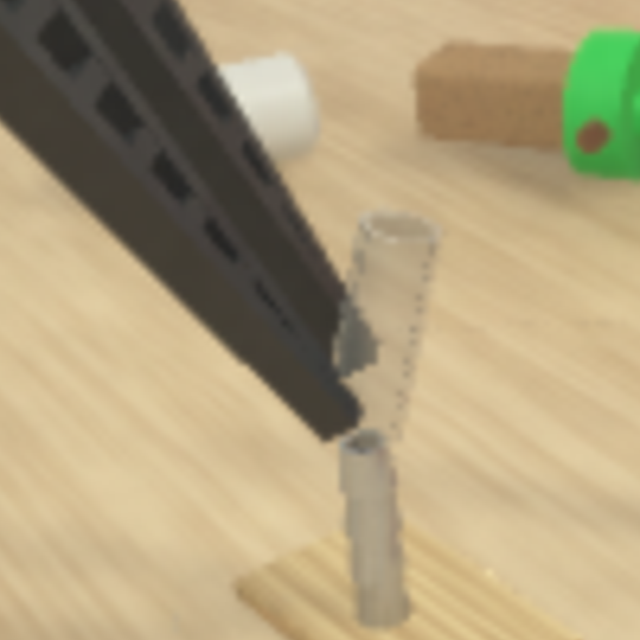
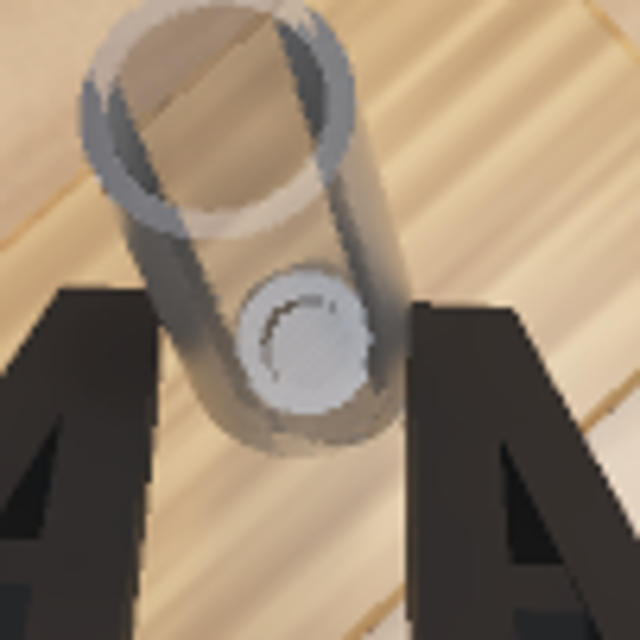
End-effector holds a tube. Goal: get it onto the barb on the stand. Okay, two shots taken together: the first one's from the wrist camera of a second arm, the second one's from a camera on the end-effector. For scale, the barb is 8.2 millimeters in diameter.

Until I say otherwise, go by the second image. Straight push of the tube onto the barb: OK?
Not yet. Swing the tube's rear end 3° to the right and 15° toward the bottom of the picture, pivoting on its leading end. Then guide it straight on.
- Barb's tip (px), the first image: [363, 441]
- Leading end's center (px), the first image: [361, 428]
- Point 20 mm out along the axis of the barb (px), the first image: [347, 306]
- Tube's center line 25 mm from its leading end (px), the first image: [395, 256]
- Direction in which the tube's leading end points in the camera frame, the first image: [-0.19, 0.92, 0.35]
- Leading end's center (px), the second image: [303, 341]
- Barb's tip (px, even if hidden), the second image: [306, 343]
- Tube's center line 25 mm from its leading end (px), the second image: [231, 144]
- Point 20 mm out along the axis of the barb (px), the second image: [276, 322]
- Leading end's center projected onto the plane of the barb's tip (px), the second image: [305, 343]
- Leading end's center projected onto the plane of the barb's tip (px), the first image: [363, 441]
